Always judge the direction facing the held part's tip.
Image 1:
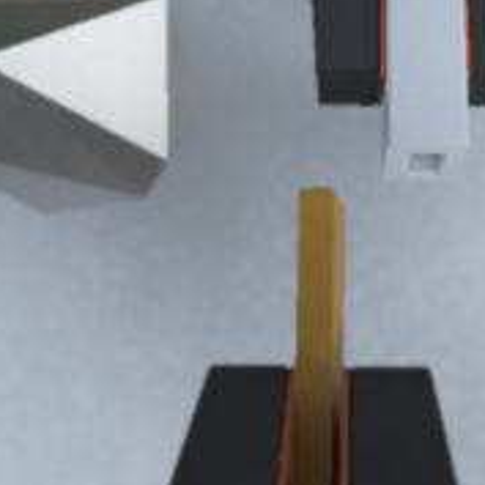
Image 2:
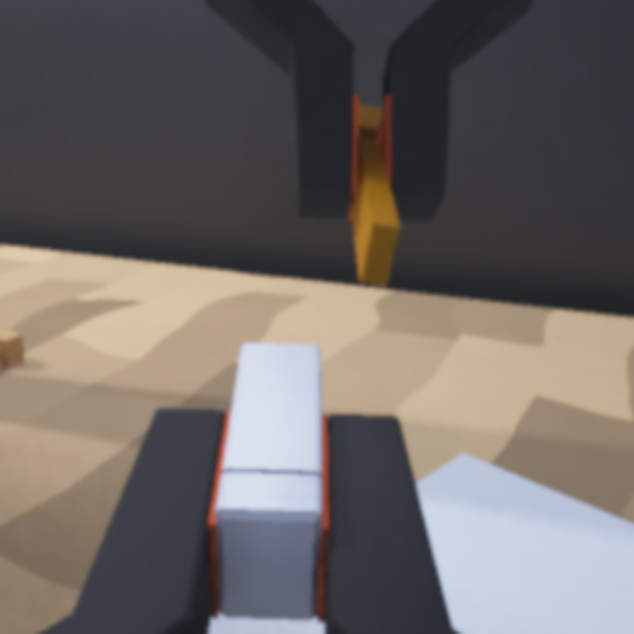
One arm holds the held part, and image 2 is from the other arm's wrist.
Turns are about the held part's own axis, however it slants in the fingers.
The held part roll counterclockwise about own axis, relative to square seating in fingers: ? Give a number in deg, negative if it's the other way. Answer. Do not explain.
-7

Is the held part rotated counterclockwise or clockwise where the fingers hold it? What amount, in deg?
clockwise, 7°
